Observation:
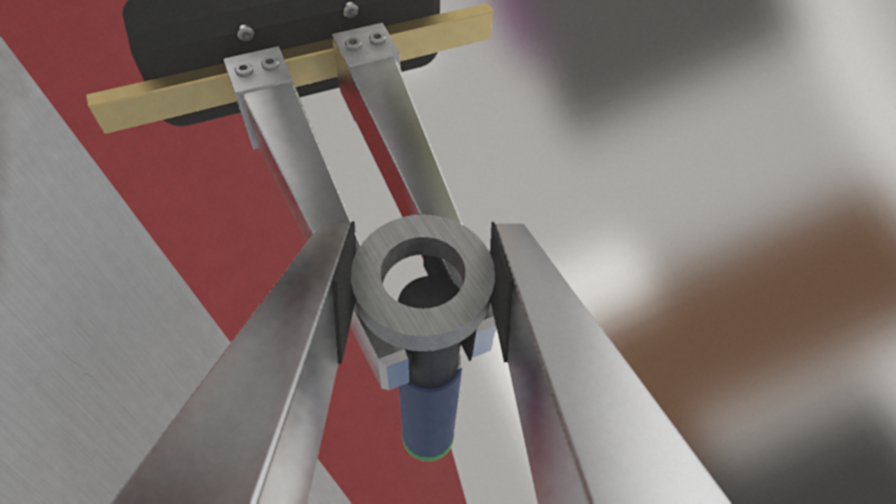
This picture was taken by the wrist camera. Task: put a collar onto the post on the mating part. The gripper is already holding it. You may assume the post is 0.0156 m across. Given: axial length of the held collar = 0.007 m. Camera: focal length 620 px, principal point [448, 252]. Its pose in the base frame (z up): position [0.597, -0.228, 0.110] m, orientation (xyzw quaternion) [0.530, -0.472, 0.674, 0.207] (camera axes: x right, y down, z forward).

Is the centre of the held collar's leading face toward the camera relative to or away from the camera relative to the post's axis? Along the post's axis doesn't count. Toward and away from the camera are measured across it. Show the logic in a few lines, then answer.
Leading end at [423, 288], post at [431, 304]
Gap along the axis ≈ 3.0 mm
Pushed straight on, it lands at [423, 295]
Its miss has a component of 8.6 px away from the camera
Scale that way ≈ 3.79 px/mm
Offset = 8.6 / 3.79 = 2.3 mm
Final answer: Away

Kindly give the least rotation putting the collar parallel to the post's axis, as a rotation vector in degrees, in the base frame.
[0, 0, 0]

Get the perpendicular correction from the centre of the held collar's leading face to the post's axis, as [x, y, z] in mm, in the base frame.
[-2.8, -0.3, 0.9]

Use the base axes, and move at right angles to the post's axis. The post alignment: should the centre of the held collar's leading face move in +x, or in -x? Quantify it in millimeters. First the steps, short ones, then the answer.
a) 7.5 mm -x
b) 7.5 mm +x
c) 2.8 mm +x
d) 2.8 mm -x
Move right ≈ 1.8 mm, along [-0.35, -0.26, 0.90]
Move away from the camera ≈ -2.3 mm, along [0.94, -0.09, 0.33]
x: 1.8 × -0.35 + -2.3 × 0.94 = -2.8 mm
Final answer: d

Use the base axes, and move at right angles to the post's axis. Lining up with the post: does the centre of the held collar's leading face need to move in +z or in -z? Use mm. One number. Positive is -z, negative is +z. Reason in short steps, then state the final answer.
Move right ≈ 1.8 mm, along [-0.35, -0.26, 0.90]
Move away from the camera ≈ -2.3 mm, along [0.94, -0.09, 0.33]
z: 1.8 × 0.9 + -2.3 × 0.33 = 0.9 mm
Final answer: -0.9
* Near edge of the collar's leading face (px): [422, 351]
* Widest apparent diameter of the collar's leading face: 137 px
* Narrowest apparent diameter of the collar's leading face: 117 px
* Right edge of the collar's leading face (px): [491, 289]
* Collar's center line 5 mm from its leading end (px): [423, 277]
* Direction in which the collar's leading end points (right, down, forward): [-0.03, 0.56, 0.83]
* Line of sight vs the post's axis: 30 degrees
